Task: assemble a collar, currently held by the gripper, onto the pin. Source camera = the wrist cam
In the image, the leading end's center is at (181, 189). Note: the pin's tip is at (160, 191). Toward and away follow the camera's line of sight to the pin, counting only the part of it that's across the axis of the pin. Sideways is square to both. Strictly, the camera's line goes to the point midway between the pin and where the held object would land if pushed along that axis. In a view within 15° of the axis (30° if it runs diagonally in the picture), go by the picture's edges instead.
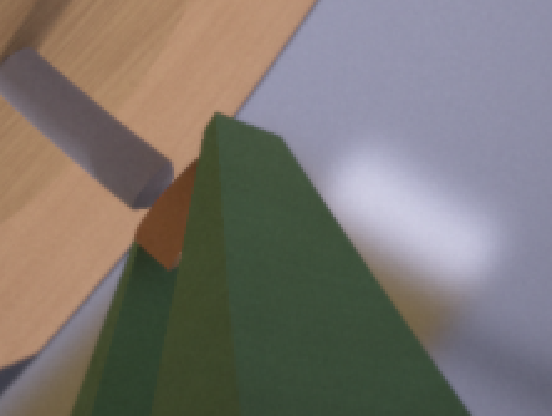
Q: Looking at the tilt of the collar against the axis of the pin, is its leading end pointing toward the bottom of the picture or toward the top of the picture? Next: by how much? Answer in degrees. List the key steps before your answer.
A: Leading end at (181, 189)
10 mm back along its center line: (222, 223)
If it were straight, that would be at (224, 220)
The difference has a component of 3.5 px toward the bottom of the picture
At about 5.29 px/mm, that's 3.5 / 5.29 = 0.7 mm
Its rear end leans asin(0.7 / 10) = 4° that way, so its leading end points toward the top of the picture
So: Up, 4°

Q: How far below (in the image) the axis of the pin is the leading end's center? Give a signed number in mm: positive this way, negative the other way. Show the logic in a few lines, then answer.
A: Leading end at (181, 189), pin at (160, 191)
Gap along the axis ≈ 3.4 mm
Pushed straight on, it lands at (167, 179)
Its miss has a component of 14.5 px toward the top of the picture
Scale that way ≈ 5.11 px/mm
Offset = 14.5 / 5.11 = 2.8 mm
So: -2.8

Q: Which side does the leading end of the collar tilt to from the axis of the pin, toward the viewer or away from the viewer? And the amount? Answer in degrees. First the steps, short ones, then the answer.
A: If it were straight, the collar would be seen about 81° from end-on
It's seen about 81° from end-on
Its rear end leans 81 - 81 = 0°
So: 0°
